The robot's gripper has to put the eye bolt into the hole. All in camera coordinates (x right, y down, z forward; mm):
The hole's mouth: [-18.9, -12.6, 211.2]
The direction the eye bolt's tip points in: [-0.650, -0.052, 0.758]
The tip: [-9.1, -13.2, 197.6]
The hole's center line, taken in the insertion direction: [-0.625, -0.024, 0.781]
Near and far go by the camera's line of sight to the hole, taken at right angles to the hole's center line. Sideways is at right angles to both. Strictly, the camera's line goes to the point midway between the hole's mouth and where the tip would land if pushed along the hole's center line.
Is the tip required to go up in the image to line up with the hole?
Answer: No

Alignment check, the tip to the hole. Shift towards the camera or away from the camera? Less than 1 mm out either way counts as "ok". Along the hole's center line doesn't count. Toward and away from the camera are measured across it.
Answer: ok

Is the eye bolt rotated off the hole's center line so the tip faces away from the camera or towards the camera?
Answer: Towards

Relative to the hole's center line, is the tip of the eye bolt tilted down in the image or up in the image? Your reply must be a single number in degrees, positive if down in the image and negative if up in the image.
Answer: -1.8
